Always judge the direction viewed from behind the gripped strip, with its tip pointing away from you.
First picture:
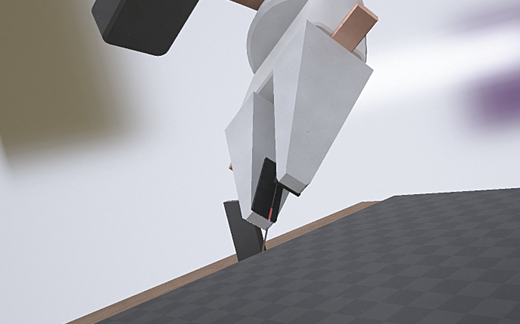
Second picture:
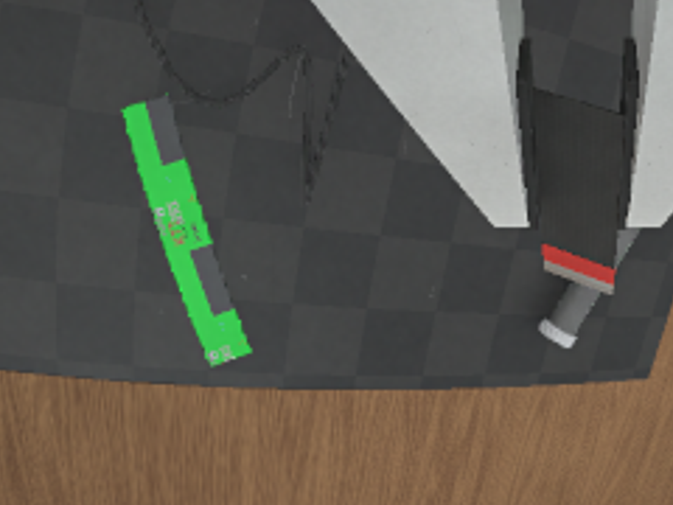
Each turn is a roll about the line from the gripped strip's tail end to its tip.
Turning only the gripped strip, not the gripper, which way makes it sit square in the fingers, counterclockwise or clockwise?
counterclockwise

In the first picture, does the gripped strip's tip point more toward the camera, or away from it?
toward

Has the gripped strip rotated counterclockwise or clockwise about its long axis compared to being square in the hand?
clockwise
